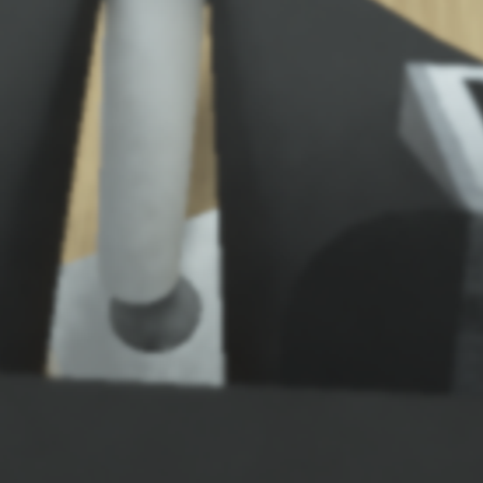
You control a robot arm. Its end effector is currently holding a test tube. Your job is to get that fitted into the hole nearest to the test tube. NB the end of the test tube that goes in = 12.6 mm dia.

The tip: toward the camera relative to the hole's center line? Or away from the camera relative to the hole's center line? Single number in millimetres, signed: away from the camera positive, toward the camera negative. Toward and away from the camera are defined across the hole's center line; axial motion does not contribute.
2
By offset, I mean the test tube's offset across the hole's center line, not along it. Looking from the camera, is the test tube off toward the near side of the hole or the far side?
Far side
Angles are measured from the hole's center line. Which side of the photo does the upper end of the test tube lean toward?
The right.
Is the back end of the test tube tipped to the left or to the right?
right
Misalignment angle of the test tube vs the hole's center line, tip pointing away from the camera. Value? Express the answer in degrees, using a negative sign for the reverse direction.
-3
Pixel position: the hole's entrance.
[155, 309]
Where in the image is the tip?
[138, 270]
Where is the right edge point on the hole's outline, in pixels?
[201, 303]
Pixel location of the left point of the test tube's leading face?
[100, 272]
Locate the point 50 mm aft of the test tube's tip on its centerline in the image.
[151, 53]
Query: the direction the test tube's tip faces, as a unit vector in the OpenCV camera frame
[-0.05, 0.71, 0.70]
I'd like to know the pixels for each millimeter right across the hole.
6.5
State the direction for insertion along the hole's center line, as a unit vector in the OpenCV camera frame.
[0.04, 0.67, 0.74]
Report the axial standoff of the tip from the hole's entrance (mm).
9 mm
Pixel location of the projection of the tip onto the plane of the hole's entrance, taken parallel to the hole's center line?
[141, 300]
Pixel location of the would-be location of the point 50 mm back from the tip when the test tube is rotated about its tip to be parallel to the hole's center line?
[112, 71]
